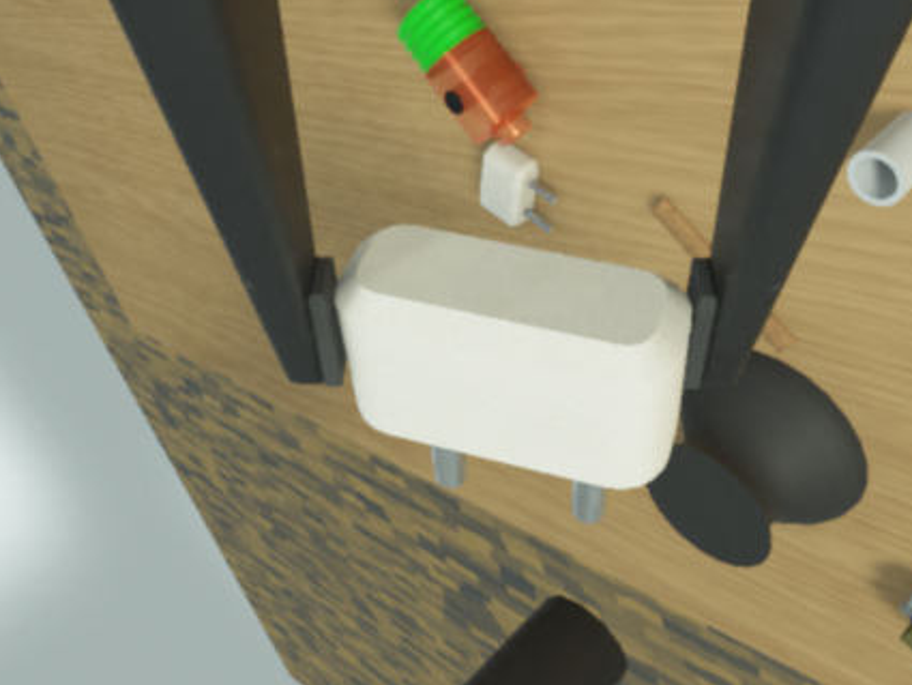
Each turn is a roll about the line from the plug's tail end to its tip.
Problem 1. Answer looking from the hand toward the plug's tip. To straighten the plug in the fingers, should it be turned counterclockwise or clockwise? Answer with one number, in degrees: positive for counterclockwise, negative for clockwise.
+17
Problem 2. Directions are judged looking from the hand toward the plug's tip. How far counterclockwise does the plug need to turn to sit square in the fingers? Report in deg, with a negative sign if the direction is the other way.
+17
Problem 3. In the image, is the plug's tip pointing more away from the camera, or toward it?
away
